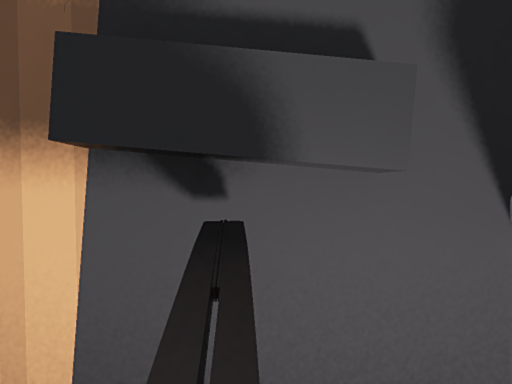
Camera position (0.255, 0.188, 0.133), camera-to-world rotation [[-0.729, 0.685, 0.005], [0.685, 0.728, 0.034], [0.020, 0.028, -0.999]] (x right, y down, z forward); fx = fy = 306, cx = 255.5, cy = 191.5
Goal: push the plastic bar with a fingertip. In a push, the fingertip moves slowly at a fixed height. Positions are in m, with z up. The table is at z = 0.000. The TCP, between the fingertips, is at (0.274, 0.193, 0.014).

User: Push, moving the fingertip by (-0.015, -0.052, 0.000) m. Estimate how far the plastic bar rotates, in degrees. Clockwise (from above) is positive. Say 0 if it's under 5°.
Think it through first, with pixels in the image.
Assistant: The push goes from (224, 226) to (159, 99).
In the image, it goes mostly up.
The center of mass is at (235, 110).
The push's line passes left of the center of mass.
Pushing up, left of the center of mass, turns it clockwise.
Answer: 20
